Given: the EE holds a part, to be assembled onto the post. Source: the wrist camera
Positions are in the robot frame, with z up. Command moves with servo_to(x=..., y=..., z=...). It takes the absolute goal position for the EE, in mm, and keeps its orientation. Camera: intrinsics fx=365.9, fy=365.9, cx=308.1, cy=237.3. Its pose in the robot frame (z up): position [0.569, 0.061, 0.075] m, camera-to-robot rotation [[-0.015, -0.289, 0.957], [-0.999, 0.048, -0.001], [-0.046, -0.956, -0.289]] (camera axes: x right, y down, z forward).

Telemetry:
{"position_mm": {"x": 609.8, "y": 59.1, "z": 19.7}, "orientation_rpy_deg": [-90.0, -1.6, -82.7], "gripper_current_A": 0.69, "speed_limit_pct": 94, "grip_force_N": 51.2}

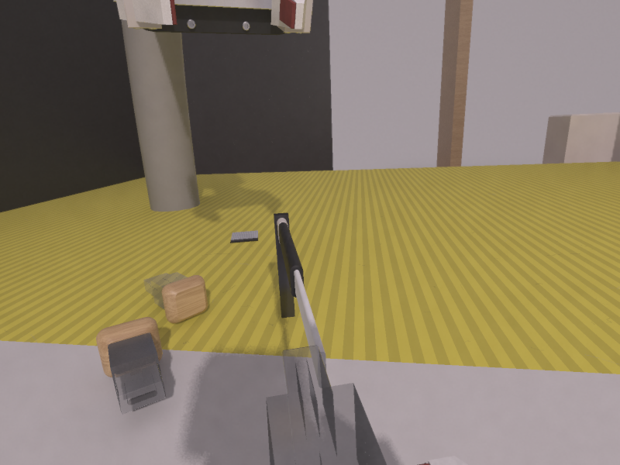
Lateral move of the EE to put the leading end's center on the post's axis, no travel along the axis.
servo_to(x=610.4, y=54.2, z=19.7)

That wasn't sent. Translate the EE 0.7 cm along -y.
servo_to(x=609.8, y=52.1, z=19.7)
